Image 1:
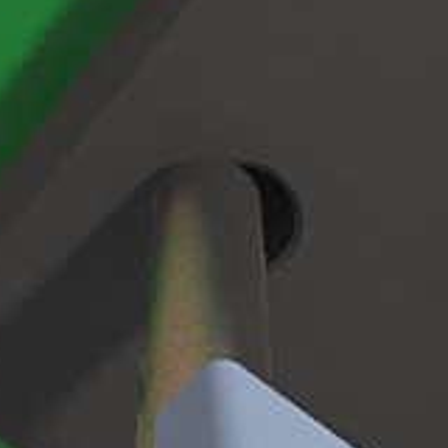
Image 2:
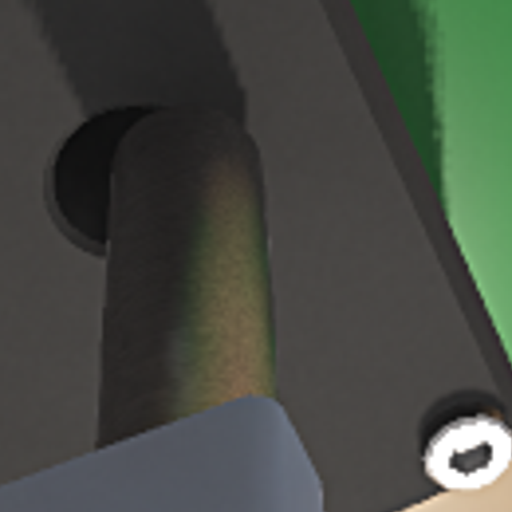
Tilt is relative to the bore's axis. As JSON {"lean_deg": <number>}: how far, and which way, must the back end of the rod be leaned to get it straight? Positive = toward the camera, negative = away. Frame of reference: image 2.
{"lean_deg": -2.4}
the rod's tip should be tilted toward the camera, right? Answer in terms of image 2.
yes
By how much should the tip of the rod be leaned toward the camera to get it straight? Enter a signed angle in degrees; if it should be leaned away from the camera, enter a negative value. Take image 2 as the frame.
2.4°
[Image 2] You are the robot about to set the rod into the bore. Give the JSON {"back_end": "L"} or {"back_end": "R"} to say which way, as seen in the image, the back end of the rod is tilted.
{"back_end": "L"}
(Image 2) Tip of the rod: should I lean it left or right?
Left.
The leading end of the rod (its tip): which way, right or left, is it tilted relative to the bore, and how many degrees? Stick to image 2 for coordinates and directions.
Right, 7.4°
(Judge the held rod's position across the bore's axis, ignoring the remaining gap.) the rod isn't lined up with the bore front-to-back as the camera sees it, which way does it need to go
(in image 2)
back, away from the camera
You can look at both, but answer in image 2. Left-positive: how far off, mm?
-3.7 mm
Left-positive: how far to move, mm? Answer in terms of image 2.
3.7 mm
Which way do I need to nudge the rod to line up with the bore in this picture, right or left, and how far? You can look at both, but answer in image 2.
Left, 3.7 mm
